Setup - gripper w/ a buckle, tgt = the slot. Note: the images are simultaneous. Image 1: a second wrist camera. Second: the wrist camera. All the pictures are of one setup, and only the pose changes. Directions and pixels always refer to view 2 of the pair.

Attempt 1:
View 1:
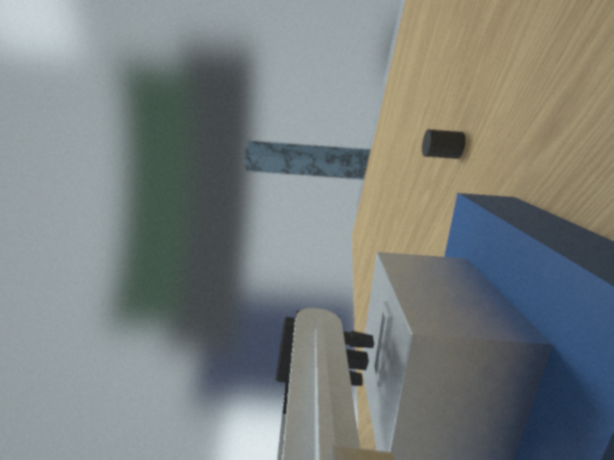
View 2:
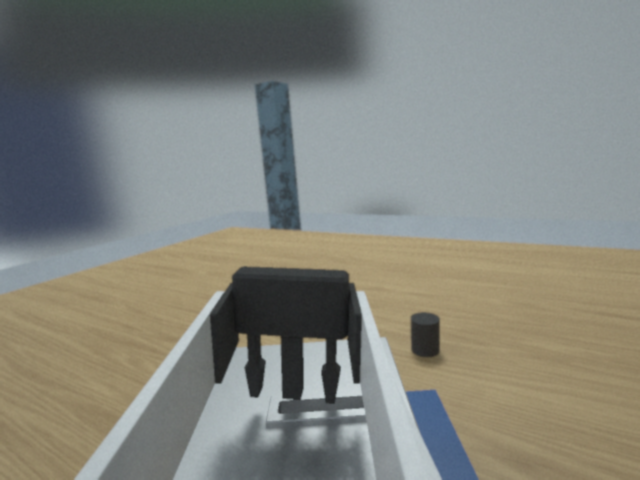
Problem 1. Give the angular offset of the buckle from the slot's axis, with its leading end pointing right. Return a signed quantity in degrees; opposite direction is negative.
-4

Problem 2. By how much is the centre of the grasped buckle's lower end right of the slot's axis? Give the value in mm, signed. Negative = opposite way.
-10

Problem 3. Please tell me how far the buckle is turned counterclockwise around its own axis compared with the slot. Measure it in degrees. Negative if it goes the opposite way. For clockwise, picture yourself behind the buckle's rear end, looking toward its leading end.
-7

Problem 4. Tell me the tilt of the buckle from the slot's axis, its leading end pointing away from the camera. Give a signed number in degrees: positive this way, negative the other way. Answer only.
1
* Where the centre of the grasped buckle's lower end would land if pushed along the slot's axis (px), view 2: (294, 406)
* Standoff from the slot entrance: 4 mm

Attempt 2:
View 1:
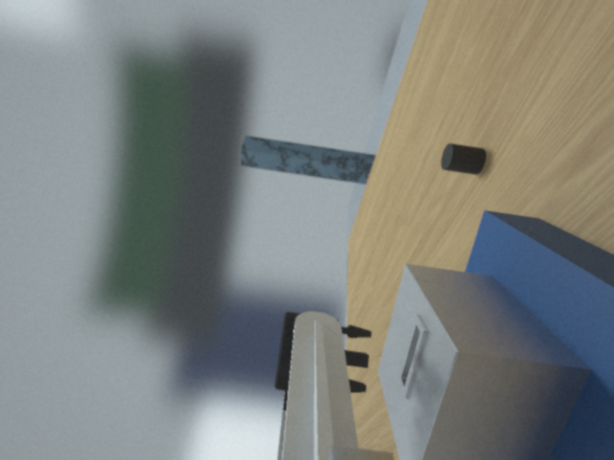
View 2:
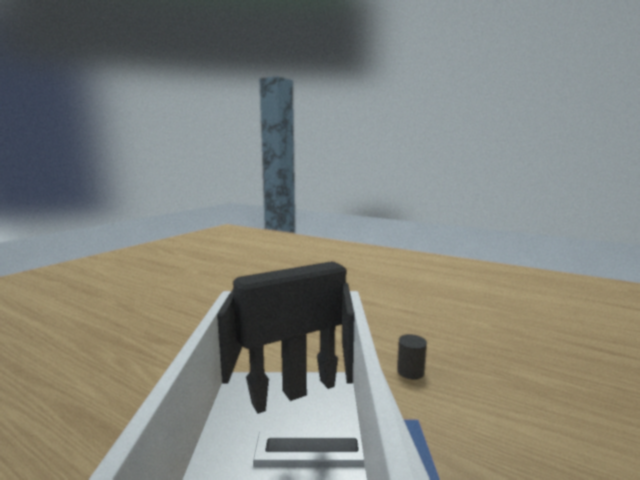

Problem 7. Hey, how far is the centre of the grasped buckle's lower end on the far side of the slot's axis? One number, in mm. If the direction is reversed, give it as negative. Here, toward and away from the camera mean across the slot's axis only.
0

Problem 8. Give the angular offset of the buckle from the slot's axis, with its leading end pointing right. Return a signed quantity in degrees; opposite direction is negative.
0

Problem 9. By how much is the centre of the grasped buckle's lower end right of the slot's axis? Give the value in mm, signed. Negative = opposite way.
-5

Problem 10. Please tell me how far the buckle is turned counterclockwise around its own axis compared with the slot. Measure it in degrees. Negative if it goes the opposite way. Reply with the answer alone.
29

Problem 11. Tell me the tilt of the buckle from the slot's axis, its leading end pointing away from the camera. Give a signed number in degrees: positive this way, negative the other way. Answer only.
0
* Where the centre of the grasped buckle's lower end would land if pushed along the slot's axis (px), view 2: (295, 444)
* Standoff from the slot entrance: 19 mm

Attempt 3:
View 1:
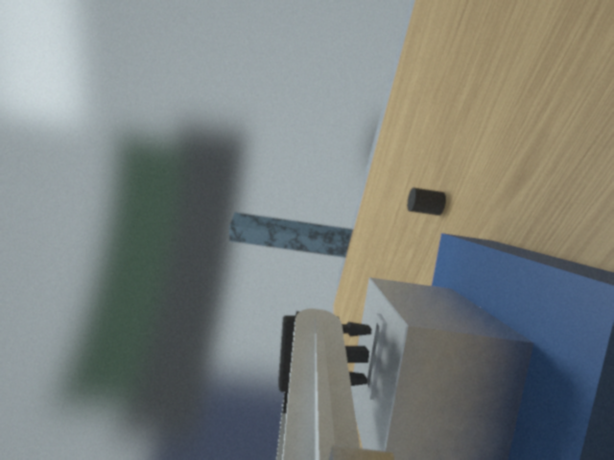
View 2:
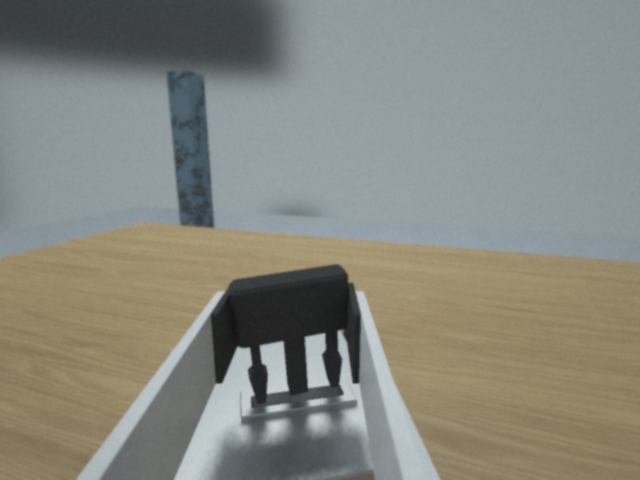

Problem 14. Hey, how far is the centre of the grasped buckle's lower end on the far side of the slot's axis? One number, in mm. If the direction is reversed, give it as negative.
0

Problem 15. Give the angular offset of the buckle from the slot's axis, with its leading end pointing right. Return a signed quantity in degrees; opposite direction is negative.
3

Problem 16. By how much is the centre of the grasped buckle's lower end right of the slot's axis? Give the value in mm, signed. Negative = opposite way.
0

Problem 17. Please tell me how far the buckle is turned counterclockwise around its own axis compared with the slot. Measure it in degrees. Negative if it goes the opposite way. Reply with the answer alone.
2

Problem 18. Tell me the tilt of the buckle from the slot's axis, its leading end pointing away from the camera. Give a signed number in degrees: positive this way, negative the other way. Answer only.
8
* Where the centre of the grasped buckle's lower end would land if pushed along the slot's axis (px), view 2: (297, 395)
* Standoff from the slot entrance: 3 mm
